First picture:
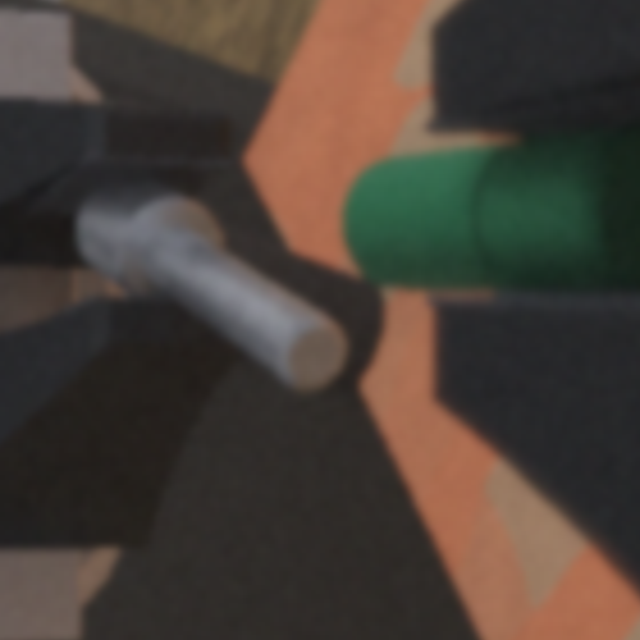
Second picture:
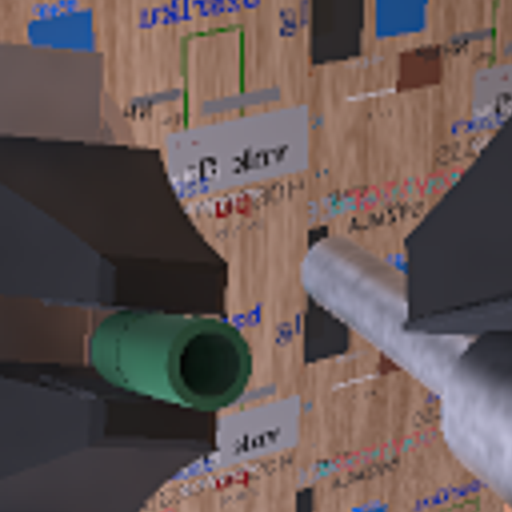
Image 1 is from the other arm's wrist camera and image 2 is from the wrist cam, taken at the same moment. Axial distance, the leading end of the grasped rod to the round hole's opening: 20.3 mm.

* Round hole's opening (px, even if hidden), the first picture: (399, 223)
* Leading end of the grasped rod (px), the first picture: (315, 356)
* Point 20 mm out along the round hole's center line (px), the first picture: (280, 230)
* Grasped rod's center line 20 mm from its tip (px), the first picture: (222, 291)
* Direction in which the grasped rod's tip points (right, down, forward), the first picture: [0.24, 0.26, -0.94]
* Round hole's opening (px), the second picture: (209, 364)
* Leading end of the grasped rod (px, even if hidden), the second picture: (330, 268)
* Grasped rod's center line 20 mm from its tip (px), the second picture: (429, 337)
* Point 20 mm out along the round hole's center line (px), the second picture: (287, 380)
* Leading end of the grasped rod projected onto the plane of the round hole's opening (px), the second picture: (246, 266)
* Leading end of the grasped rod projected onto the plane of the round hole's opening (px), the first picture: (439, 369)

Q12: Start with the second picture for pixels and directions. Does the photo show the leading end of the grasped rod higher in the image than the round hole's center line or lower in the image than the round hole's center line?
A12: Higher

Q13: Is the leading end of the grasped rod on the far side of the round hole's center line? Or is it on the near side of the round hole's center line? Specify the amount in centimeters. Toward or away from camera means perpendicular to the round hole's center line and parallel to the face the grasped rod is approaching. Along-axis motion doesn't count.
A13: Far side, 0.31 cm

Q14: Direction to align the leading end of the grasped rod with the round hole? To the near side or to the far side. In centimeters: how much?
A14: Near side, 0.31 cm

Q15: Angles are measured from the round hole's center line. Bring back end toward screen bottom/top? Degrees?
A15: Toward screen top, 15°

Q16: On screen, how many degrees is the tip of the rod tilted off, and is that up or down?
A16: 15°, up
